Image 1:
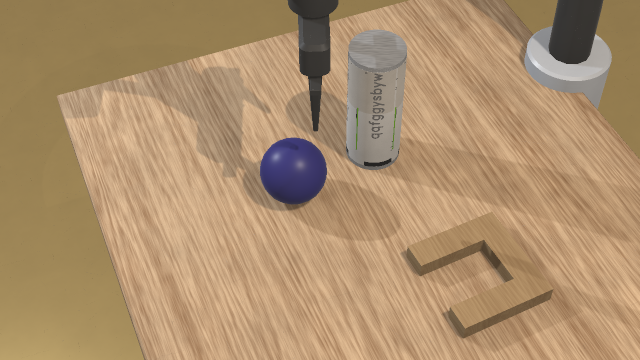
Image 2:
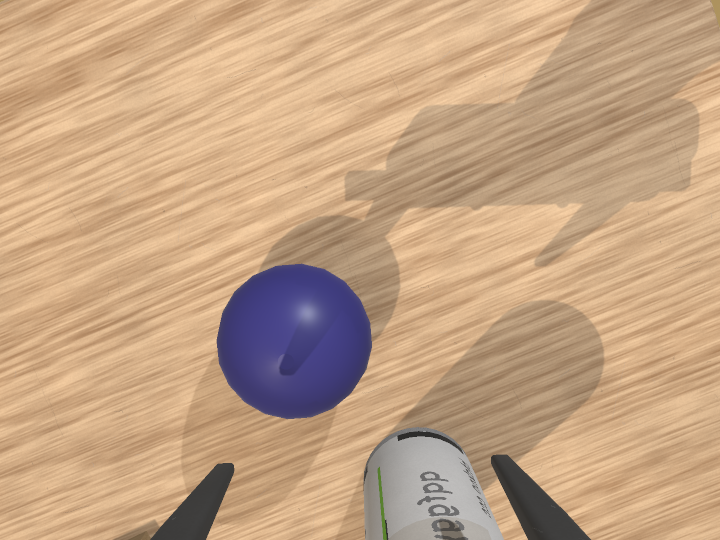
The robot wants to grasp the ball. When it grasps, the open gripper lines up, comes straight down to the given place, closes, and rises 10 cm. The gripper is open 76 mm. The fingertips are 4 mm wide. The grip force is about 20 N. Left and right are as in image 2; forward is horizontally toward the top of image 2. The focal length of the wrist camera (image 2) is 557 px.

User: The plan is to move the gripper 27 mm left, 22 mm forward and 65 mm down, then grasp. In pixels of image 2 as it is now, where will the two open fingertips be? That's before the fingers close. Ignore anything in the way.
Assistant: (200, 340) and (387, 334)

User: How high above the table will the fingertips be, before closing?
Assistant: 36 mm

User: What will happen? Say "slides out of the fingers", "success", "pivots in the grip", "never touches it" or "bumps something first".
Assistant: success
